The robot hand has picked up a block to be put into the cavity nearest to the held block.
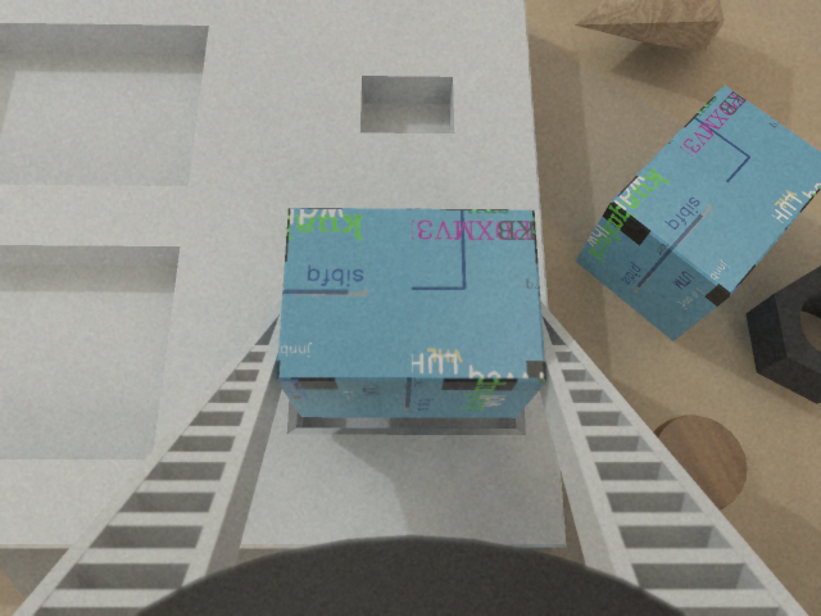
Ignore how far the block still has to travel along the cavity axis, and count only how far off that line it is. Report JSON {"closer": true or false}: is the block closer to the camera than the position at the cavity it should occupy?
{"closer": true}
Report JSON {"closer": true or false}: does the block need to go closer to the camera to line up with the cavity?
{"closer": false}
